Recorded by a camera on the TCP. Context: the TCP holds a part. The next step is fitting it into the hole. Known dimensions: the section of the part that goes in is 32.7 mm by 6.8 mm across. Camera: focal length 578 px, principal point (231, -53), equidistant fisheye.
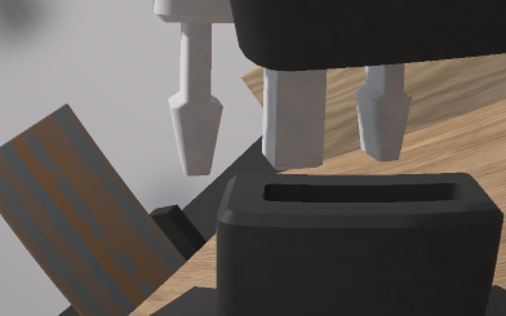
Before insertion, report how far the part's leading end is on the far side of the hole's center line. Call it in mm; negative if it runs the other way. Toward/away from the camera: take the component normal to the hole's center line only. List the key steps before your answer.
Leading end at (291, 161), hole at (366, 193)
Gap along the axis ≈ 10.3 mm
Pushed straight in, it lands at (288, 229)
Its miss has a component of 38.9 px closer to the camera
Scale that way ≈ 2.58 px/mm
Offset = 38.9 / 2.58 = 15.1 mm
=> -15.1
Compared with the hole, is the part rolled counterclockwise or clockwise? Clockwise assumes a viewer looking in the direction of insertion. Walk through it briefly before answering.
Across its leading end, its midline runs from (182, 167) to (389, 152)
Matched to the hole, that would run from (183, 156) to (399, 162)
So it's rolled about 17° counterclockwise
=> Counterclockwise
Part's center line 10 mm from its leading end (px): (293, 90)
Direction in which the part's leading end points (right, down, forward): [-0.02, 1.00, -0.04]
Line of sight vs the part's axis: 71°
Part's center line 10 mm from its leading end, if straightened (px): (293, 90)
